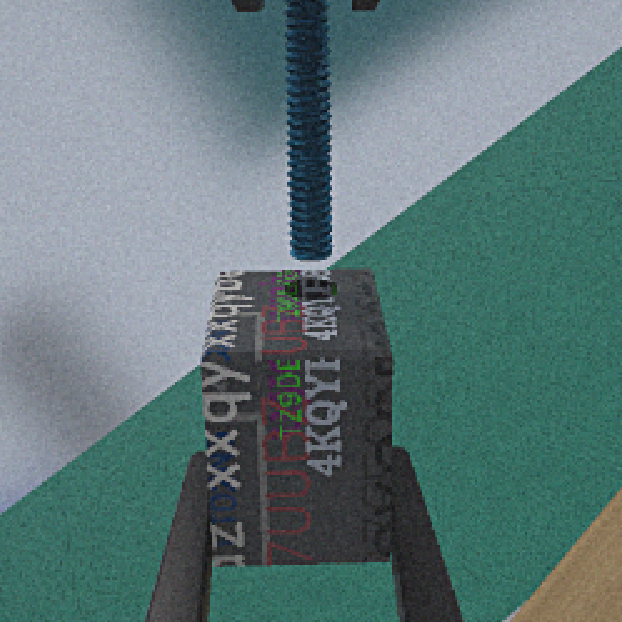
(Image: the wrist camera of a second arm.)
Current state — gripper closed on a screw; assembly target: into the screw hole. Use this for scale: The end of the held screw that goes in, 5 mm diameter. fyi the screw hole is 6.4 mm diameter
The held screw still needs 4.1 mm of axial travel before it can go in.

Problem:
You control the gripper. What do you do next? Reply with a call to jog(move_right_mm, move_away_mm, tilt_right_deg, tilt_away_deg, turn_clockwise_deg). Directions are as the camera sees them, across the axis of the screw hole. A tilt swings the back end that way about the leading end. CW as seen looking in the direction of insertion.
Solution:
jog(0.0, -0.1, 0, 0, 0)
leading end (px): [311, 254]
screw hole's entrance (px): [311, 288]
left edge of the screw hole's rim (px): [283, 289]
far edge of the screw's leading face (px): [311, 247]
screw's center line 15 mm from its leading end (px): [308, 121]
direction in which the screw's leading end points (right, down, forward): [0.02, 0.93, 0.37]
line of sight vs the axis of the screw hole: 68 degrees
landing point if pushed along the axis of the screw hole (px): [311, 288]
